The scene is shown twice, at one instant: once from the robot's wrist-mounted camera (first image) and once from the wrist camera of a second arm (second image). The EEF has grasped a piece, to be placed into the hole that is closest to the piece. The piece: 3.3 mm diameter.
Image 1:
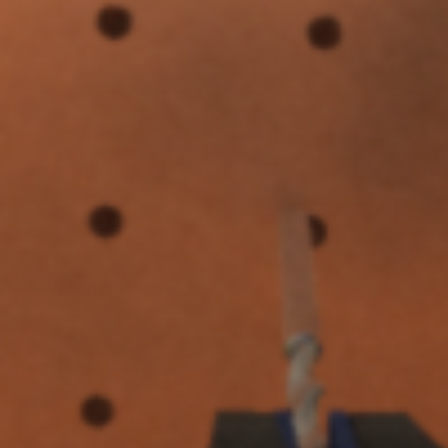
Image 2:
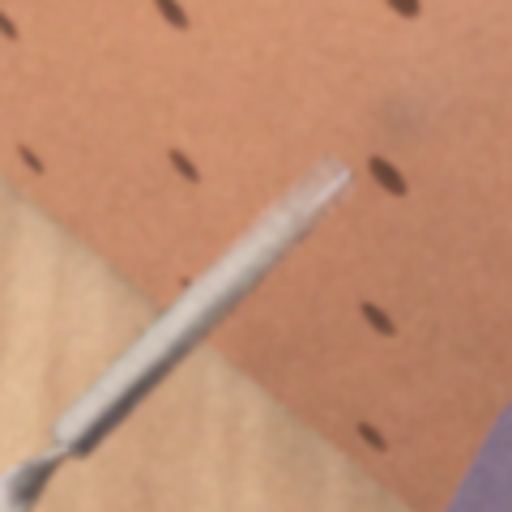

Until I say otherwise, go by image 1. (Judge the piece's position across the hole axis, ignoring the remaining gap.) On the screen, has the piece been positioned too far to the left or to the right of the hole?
It has been positioned too far to the left.

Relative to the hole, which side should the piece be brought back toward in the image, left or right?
Right

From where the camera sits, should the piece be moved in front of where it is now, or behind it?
behind

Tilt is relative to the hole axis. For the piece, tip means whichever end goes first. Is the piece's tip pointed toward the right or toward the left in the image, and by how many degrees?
Toward the right, 2.3°

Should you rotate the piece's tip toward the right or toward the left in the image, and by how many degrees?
Toward the left, 2.3°

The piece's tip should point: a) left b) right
a

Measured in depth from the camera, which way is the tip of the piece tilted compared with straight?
Toward the camera

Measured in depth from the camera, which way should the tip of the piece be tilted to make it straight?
Away from the camera

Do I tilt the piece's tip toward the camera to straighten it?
No.
